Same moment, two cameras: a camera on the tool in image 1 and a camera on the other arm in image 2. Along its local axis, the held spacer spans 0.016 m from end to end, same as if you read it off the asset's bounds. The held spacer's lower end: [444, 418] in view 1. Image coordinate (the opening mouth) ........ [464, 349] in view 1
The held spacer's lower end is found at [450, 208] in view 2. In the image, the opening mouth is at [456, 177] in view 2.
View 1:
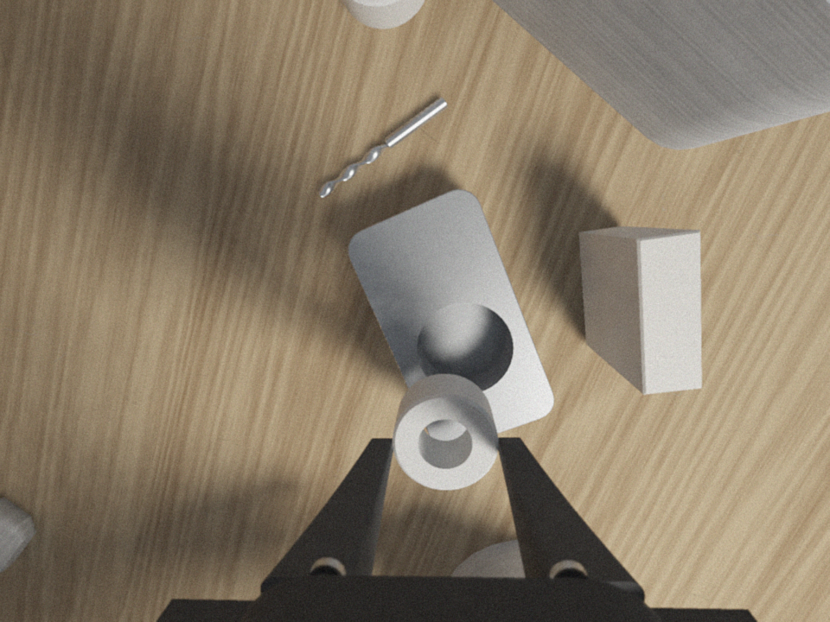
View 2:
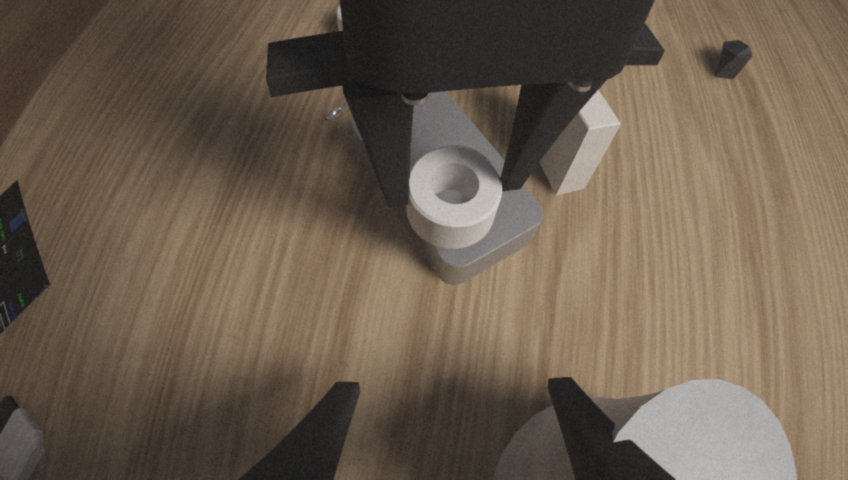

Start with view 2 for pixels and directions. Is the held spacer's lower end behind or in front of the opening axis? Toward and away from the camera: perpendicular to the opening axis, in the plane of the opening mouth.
In front
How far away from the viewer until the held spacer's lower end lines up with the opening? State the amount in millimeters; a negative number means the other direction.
21.0
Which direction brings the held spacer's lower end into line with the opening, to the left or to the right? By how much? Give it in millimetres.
Right, 0.2 mm
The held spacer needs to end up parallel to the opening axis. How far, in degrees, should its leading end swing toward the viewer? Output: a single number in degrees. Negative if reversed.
0
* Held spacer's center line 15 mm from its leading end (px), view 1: [445, 442]
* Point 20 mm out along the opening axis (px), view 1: [468, 370]
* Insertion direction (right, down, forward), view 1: [0.06, -0.21, 0.98]
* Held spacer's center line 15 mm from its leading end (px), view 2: [454, 185]
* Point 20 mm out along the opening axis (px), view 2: [461, 146]
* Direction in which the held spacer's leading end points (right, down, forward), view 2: [-0.03, 0.44, 0.90]
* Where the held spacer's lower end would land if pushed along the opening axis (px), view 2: [448, 223]
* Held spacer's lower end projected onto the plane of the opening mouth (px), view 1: [444, 403]
